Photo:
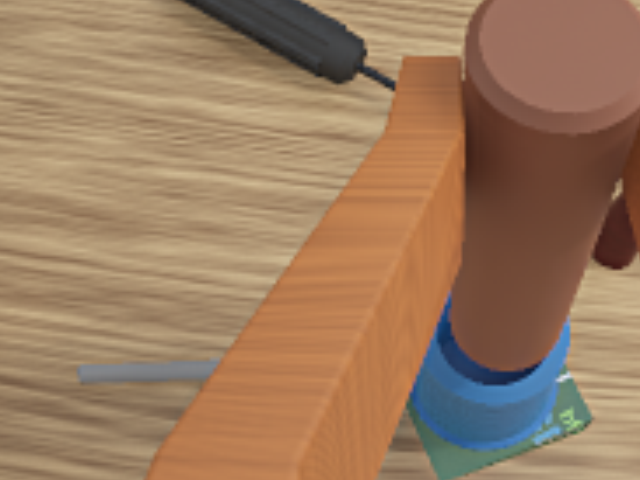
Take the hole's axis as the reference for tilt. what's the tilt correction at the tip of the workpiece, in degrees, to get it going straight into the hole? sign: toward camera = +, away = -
+4°
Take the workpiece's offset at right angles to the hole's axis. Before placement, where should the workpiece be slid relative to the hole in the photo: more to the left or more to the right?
It should be slid more to the left.
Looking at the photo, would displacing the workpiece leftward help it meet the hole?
Yes
